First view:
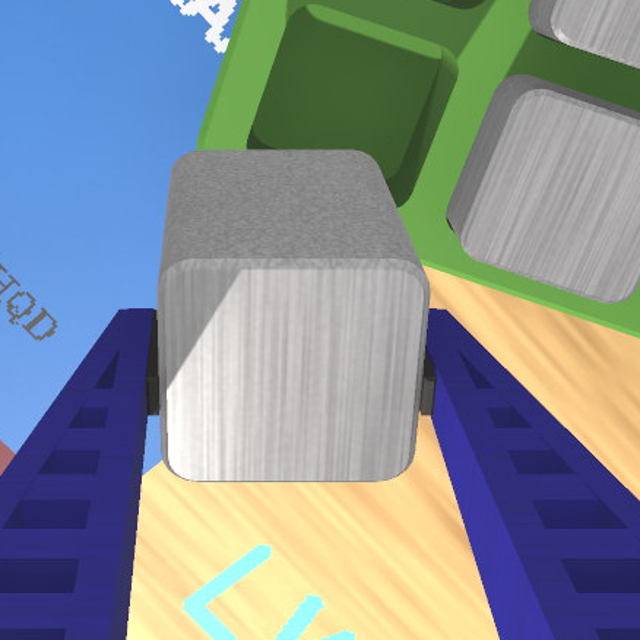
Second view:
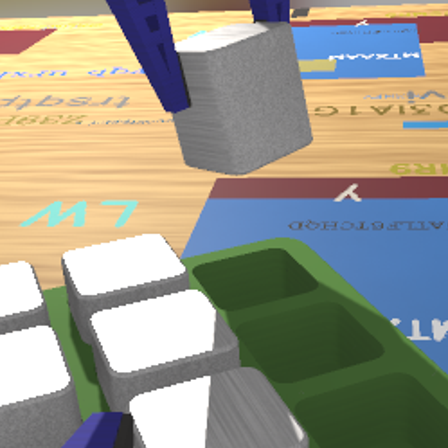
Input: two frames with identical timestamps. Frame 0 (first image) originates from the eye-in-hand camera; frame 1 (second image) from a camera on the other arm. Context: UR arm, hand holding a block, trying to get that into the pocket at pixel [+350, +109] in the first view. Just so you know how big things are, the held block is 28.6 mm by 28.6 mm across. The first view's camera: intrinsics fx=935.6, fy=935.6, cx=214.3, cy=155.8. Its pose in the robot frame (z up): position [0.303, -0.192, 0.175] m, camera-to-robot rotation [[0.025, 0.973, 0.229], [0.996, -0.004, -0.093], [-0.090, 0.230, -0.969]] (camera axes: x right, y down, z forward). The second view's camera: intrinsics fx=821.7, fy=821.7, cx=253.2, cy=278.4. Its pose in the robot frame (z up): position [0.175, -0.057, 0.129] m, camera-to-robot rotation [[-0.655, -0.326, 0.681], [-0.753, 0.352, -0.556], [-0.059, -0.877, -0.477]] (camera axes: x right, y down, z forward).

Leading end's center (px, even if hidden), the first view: x=273, y=242
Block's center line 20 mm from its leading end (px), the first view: x=283, y=317
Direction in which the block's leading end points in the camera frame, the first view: [0.00, -0.36, 0.93]
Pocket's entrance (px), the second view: x=253, y=277
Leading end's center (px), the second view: x=248, y=154
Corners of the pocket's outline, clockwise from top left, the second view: x=187, y=267, x=281, y=245, x=324, y=288, x=222, y=314
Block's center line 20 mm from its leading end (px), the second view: x=232, y=84
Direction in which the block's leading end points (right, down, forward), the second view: [0.21, 0.88, 0.42]
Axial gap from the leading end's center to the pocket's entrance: 30 mm
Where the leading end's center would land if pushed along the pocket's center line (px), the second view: x=254, y=248
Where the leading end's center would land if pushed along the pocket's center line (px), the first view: x=278, y=187
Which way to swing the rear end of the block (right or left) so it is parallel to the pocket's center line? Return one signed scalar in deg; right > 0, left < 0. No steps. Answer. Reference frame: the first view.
-5
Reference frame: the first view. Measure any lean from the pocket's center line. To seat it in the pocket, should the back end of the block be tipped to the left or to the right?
left
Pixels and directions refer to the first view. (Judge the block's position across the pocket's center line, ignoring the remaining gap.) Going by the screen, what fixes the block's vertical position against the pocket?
Bring it higher
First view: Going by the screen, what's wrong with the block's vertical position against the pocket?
It's low
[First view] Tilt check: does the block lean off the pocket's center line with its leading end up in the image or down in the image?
Up
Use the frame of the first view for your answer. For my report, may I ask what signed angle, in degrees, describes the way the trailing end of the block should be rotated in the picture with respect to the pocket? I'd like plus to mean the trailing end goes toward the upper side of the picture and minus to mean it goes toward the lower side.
+8°
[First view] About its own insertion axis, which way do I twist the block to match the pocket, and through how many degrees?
Clockwise, through 18 degrees.
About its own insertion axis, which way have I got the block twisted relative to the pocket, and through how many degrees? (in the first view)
Counterclockwise, through 18 degrees.
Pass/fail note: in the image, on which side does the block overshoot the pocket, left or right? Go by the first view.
Left
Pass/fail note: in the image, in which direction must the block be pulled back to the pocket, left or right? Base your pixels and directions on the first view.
Right
